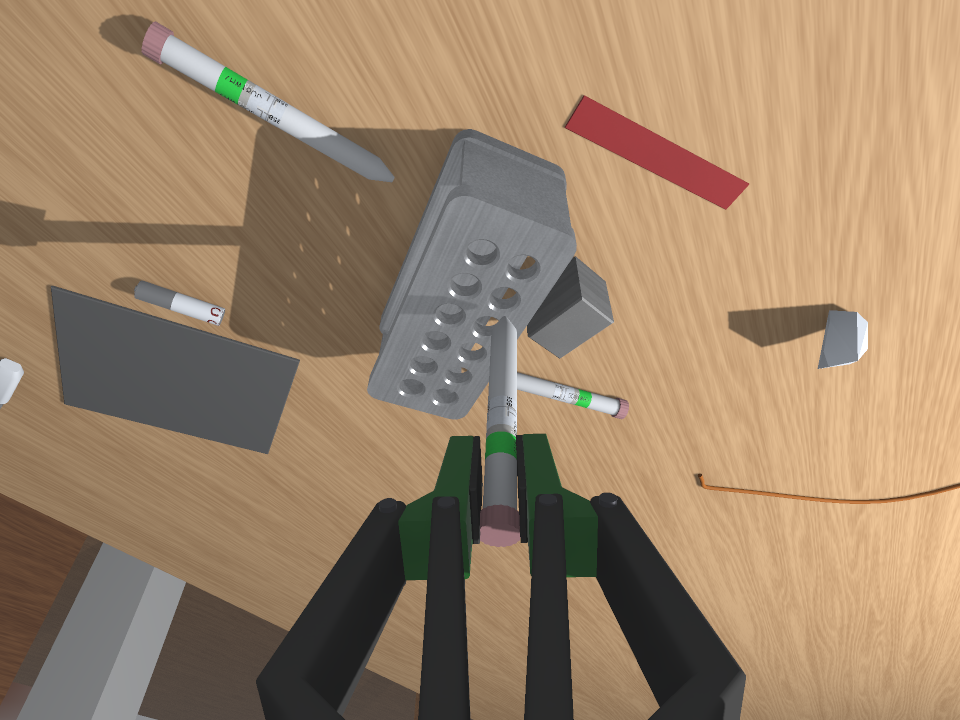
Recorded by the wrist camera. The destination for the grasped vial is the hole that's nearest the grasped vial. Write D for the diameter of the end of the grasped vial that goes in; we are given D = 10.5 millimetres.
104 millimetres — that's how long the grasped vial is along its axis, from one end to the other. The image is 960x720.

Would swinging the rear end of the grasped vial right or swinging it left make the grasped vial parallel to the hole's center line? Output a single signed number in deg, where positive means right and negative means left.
1

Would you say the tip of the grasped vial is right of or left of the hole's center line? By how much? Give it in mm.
right, 0.1 mm
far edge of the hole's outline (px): (504, 310)
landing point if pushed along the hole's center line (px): (504, 306)
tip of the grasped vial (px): (504, 318)
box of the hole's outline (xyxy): [489, 289, 518, 310]
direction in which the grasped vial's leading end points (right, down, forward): [0.05, -0.68, 0.74]

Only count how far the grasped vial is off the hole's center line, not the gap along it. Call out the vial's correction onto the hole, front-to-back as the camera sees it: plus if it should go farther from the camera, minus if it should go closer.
-3.4 mm

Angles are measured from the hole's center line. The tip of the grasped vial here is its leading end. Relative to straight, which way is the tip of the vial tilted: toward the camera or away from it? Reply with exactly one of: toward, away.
away

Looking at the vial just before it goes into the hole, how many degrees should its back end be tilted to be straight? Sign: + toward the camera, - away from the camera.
-5°
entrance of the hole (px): (503, 300)
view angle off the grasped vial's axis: 38°
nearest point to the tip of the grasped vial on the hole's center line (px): (504, 312)
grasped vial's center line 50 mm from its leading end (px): (502, 403)
